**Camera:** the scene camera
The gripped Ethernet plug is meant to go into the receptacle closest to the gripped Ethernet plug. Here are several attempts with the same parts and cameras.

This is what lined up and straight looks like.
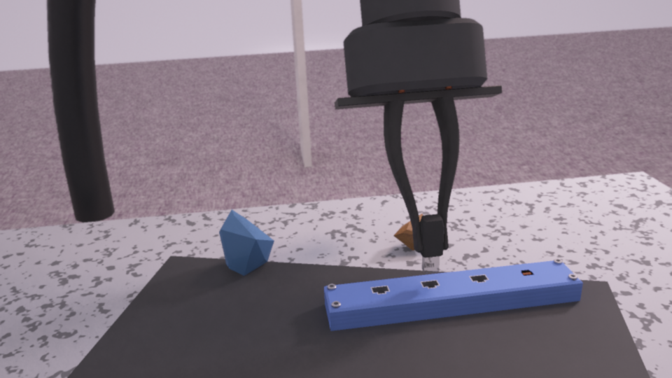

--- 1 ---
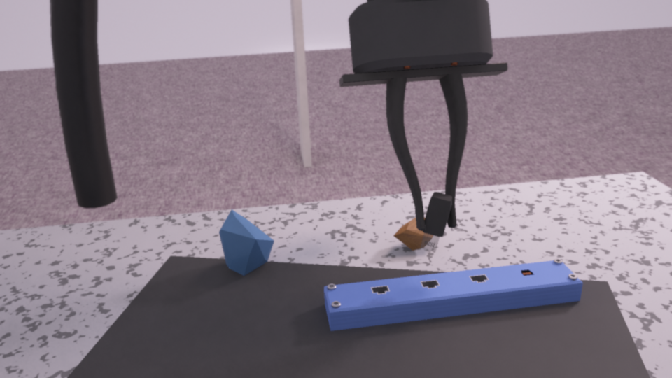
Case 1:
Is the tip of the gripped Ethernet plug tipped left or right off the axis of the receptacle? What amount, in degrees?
left, 11.8°
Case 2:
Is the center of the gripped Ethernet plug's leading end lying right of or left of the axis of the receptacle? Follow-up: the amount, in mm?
left, 2.0 mm
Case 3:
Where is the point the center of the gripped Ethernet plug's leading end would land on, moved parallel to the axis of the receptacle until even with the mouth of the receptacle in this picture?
(427, 280)
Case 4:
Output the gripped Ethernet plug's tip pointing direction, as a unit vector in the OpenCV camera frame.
[-0.16, 0.89, 0.43]
